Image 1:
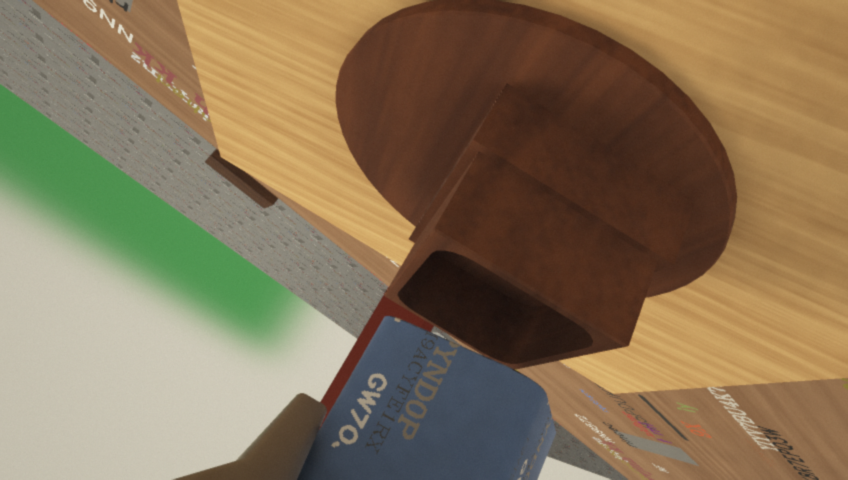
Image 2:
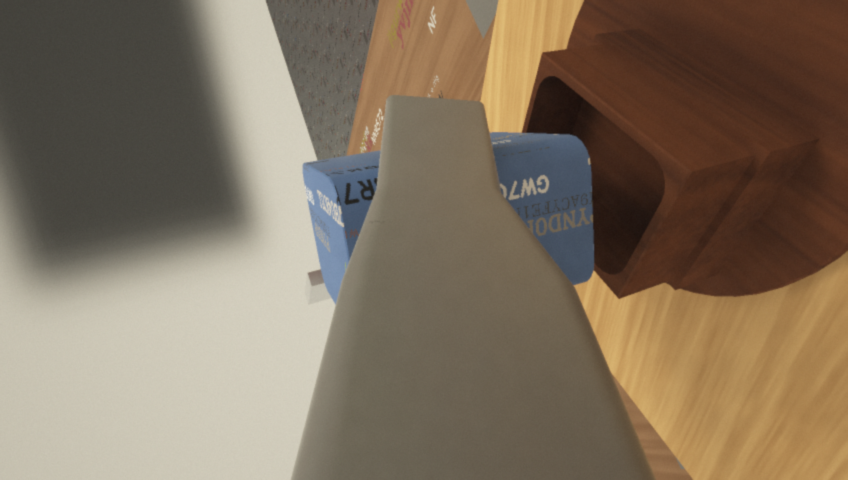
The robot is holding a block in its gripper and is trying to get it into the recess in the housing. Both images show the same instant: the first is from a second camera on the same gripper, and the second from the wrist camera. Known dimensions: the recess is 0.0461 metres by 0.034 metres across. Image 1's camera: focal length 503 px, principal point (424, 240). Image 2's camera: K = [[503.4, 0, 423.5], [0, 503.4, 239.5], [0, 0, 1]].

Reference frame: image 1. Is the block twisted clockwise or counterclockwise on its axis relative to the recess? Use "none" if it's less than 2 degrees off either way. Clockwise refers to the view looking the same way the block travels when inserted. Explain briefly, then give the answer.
Across its leading end, its midline runs from (410, 348) to (552, 415)
Matched to the recess, that would run from (408, 338) to (543, 419)
So it's rolled about 31° counterclockwise
Answer: Counterclockwise
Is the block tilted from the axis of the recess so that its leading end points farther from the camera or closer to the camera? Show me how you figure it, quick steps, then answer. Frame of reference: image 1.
If it were straight, the block would be seen about 78° from end-on
It's seen about 80° from end-on
Its back end leans 80 - 78 = 2° farther from the camera, so its leading end points closer to the camera
Answer: Closer
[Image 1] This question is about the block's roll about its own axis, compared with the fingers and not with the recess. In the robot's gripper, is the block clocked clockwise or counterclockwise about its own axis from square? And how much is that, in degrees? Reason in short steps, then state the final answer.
Across its leading end, its midline runs from (410, 348) to (552, 415)
Square in the fingers, that would run from (408, 338) to (543, 419)
So it's rolled about 31° counterclockwise
Answer: 31 degrees counterclockwise
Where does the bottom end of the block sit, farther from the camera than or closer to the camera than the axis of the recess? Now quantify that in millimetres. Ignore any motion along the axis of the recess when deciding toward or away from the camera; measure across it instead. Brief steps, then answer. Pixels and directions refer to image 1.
Image 1: leading end at (476, 379), recess at (480, 316)
Image 2: leading end at (533, 200), recess at (578, 174)
Let g be the gap along the axis, d the offset away from image 1's camera, and s the offset to the right in image 1
s ≈ 4.9 mm
In image 1 it looks 11.7 mm out along the axis: 0.95 g + 0.32 d - 0.01 s = 11.7
In image 2 it looks 3.7 mm across the axis (down is positive): -0.52 d + 0.86 s = 3.7
Solving: g = 12.0 mm, d = 1.0 mm
Answer: 1.0 mm farther
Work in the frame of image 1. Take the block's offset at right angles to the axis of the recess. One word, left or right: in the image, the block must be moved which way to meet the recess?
left
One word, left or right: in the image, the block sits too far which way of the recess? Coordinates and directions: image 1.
right
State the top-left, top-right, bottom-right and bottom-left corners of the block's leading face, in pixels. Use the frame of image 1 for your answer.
(375, 307), (544, 382), (557, 437), (435, 377)
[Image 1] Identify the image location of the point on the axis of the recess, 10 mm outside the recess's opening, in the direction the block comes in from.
(459, 358)
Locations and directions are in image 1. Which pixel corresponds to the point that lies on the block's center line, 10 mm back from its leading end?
(454, 425)
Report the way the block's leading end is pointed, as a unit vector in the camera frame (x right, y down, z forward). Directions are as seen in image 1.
[0.47, -0.81, 0.35]
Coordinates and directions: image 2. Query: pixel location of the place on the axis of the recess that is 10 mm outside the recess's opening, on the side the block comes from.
(544, 182)
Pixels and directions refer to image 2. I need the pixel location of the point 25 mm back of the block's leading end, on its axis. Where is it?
(439, 220)
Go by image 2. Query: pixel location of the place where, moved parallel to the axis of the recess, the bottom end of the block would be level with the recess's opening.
(573, 190)
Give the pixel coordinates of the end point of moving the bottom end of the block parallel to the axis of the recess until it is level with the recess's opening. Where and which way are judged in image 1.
(500, 328)
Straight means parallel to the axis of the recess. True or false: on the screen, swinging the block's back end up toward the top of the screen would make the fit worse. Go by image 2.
True
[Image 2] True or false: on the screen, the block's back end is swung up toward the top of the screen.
True
